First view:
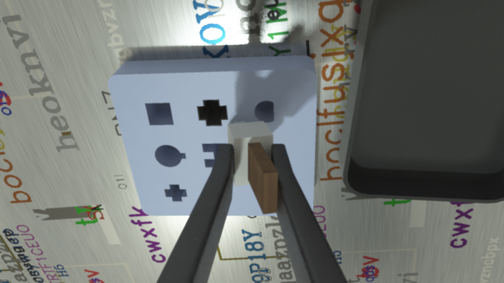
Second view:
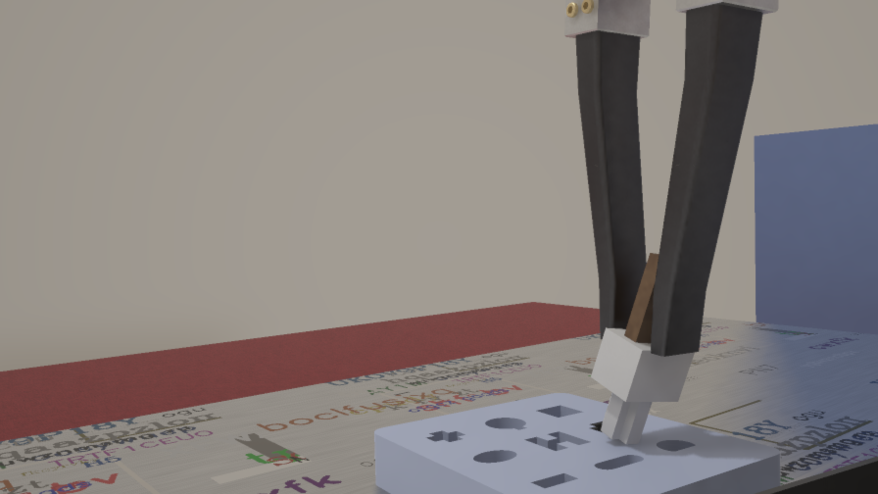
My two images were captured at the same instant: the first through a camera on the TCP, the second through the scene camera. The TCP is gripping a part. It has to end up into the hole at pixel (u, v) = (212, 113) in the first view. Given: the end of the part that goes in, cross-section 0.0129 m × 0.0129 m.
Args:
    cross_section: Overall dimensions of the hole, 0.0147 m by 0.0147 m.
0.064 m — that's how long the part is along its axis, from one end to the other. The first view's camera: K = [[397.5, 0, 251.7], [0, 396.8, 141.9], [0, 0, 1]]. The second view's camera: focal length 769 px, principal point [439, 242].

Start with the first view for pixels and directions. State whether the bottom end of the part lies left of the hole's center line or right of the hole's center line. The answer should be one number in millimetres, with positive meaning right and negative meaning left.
16.1
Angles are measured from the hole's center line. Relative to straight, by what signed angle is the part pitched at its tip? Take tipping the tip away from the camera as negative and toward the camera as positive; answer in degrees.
-12°
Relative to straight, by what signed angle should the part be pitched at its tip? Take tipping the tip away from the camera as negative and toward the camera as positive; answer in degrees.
+12°
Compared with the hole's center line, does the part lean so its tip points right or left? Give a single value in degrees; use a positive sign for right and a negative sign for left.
-14
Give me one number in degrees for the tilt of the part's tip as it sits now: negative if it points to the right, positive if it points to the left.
+14°
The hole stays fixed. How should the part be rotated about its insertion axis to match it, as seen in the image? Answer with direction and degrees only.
counterclockwise 4 degrees
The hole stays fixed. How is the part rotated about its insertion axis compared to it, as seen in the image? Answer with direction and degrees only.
clockwise 4 degrees
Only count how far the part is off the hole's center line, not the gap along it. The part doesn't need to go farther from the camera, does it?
No, it doesn't.
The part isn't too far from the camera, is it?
Yes, it is.
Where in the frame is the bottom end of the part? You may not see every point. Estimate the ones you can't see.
[239, 132]
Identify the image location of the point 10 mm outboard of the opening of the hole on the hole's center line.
[209, 122]
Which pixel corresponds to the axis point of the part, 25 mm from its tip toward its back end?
[249, 151]
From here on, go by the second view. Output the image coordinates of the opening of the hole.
[612, 427]
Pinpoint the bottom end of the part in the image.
[619, 434]
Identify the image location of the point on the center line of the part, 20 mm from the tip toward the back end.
[636, 381]
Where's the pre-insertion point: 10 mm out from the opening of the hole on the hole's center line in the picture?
[612, 399]
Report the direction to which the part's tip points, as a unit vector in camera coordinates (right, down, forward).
[-0.24, 0.95, 0.21]
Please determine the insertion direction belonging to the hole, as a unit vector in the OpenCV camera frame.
[0.03, 1.00, 0.04]
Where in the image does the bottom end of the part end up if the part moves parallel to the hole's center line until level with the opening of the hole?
[619, 441]
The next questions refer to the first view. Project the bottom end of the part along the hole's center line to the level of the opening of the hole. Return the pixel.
[239, 130]
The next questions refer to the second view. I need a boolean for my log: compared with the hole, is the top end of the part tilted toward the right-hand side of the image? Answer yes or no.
yes
